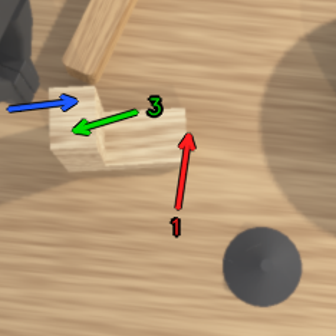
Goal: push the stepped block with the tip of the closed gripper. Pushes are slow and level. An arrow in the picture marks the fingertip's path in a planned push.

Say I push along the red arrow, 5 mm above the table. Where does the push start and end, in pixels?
From (178, 207) to (188, 136)

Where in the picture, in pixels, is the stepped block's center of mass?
(101, 134)

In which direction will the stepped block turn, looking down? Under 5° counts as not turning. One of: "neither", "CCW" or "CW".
CCW
